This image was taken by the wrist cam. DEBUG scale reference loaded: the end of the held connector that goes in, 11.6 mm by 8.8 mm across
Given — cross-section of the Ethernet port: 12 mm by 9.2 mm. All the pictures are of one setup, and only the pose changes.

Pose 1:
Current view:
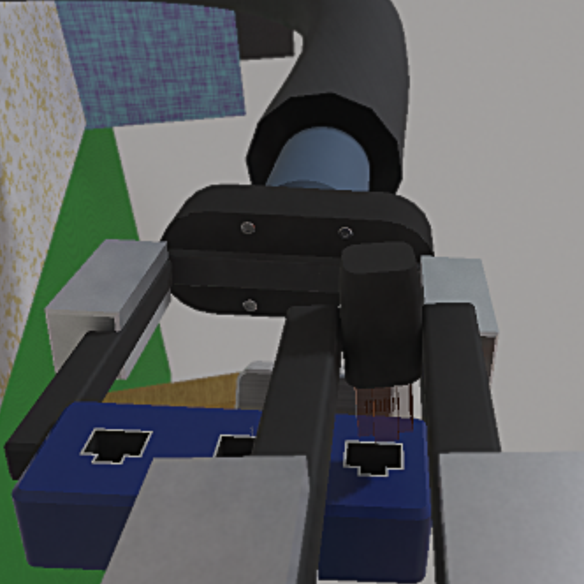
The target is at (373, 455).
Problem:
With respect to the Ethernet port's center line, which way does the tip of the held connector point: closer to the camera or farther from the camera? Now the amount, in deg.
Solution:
Farther, 2 degrees
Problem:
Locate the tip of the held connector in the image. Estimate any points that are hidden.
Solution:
(384, 423)
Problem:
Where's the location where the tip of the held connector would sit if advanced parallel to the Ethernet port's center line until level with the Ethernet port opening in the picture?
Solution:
(382, 455)

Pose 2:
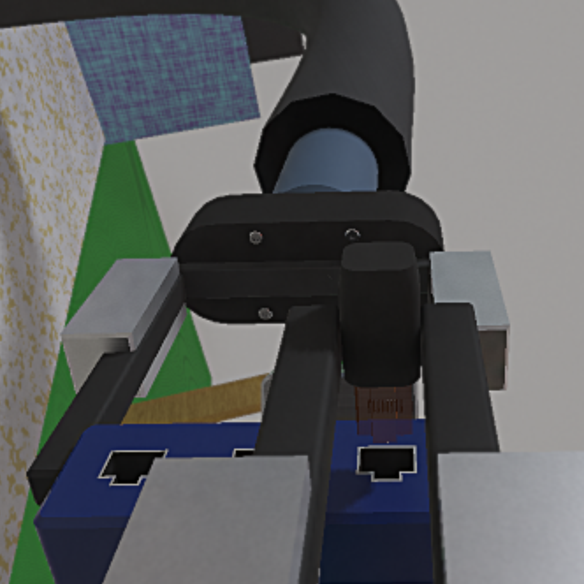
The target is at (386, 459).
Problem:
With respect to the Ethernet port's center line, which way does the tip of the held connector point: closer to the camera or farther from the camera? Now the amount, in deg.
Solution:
0 degrees
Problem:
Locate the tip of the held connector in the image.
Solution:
(385, 425)
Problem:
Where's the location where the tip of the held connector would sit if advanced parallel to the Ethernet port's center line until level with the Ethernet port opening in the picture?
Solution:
(386, 459)

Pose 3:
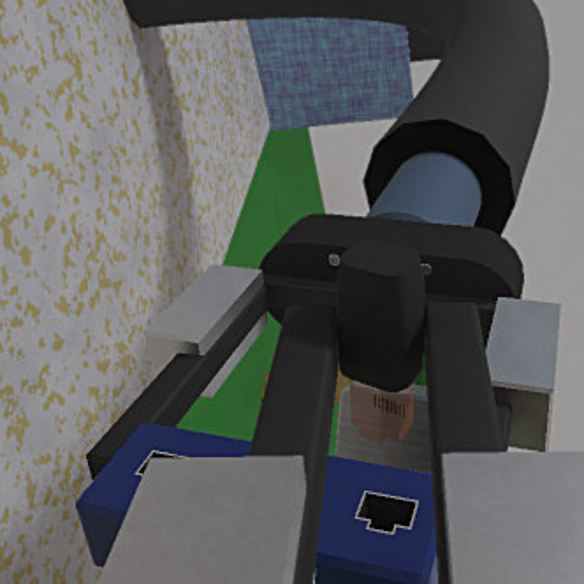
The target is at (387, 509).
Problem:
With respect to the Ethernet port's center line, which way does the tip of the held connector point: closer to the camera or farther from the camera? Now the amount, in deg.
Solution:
Farther, 1 degree
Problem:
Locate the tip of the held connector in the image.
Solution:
(382, 423)
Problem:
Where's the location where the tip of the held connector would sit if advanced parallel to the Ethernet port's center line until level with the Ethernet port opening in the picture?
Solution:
(385, 502)

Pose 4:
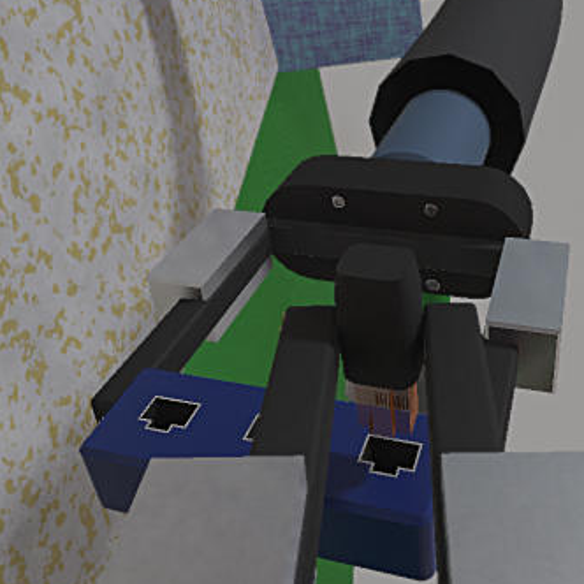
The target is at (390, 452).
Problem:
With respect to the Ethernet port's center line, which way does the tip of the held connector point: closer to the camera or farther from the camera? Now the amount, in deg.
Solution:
0 degrees
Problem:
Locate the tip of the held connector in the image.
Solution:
(388, 419)
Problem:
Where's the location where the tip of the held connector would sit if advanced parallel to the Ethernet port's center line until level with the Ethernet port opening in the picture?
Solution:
(391, 452)

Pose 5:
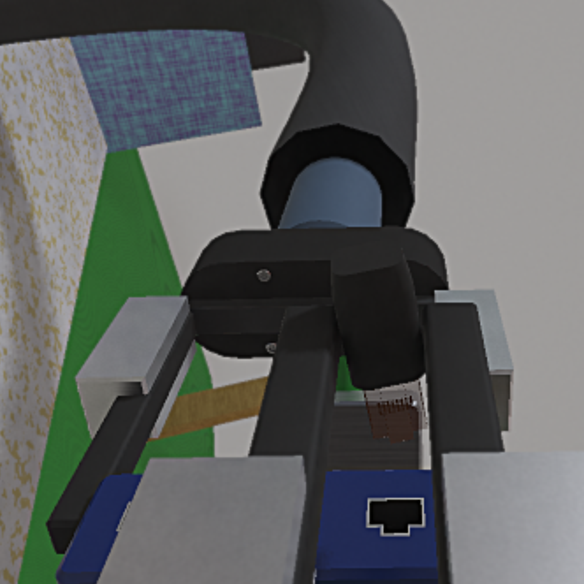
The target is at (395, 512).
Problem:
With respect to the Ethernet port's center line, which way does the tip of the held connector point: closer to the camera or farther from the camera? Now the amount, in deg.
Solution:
0 degrees
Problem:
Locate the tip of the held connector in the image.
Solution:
(399, 424)
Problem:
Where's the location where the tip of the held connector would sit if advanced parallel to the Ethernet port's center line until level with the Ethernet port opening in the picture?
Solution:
(401, 507)

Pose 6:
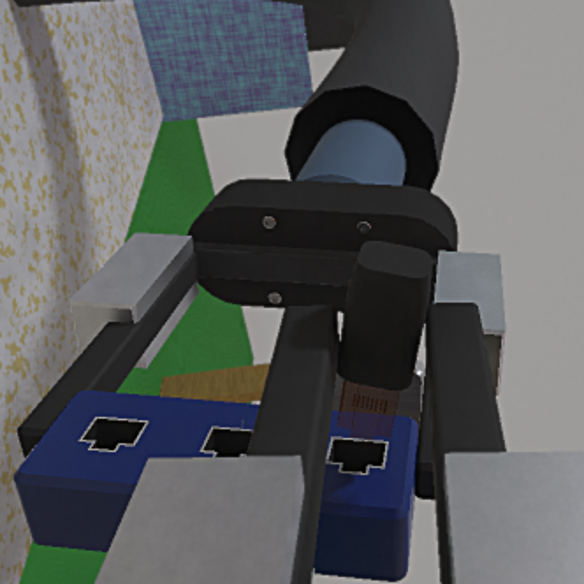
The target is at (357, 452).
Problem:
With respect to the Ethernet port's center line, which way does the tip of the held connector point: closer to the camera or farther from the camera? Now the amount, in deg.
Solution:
Farther, 2 degrees
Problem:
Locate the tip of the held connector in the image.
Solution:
(365, 422)
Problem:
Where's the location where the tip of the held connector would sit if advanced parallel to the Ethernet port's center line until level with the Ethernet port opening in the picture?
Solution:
(366, 453)

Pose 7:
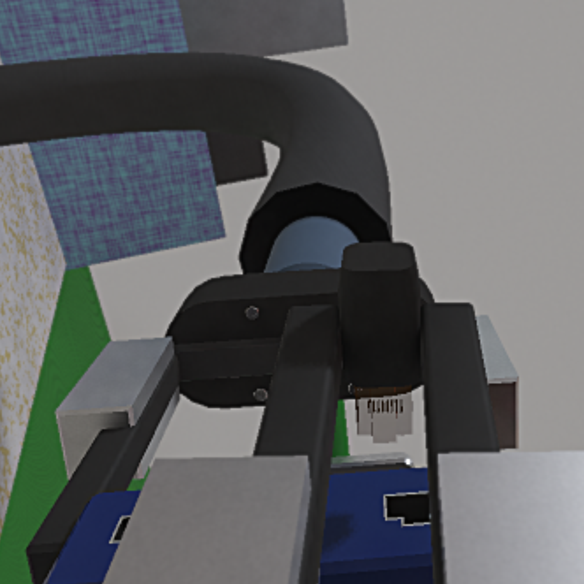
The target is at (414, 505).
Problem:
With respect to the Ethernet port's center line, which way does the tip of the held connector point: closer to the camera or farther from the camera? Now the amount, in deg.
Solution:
Farther, 10 degrees
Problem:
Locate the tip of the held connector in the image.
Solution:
(385, 425)
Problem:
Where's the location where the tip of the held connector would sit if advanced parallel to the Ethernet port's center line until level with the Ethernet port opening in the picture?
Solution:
(388, 489)

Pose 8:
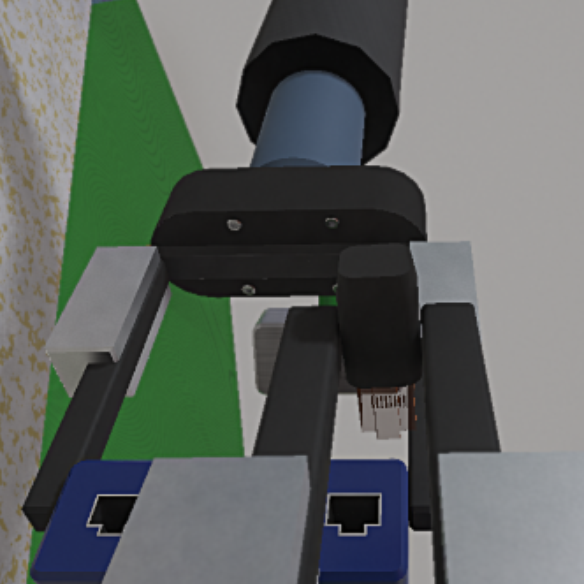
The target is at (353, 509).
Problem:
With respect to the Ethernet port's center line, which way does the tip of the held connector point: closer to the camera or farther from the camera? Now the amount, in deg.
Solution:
Closer, 10 degrees
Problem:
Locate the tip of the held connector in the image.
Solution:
(388, 420)
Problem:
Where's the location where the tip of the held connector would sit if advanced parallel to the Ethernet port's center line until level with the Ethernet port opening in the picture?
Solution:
(392, 487)
